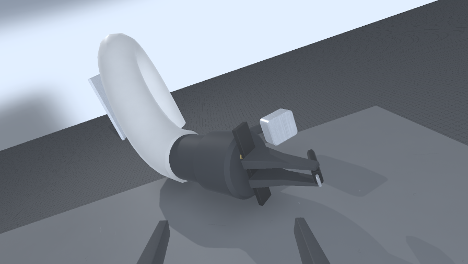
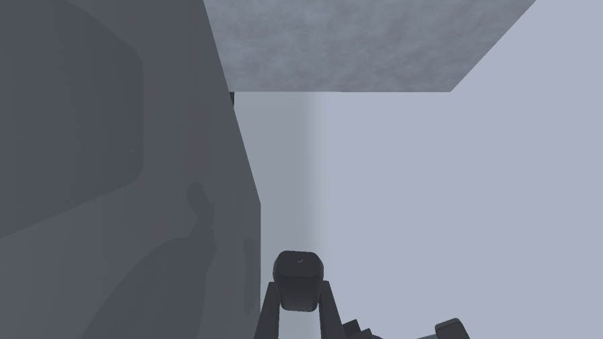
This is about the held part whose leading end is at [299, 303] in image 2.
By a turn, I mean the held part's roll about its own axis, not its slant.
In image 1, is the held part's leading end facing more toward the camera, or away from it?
Toward
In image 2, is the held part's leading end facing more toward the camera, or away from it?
Away
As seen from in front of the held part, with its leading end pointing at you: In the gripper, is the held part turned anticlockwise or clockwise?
Anticlockwise
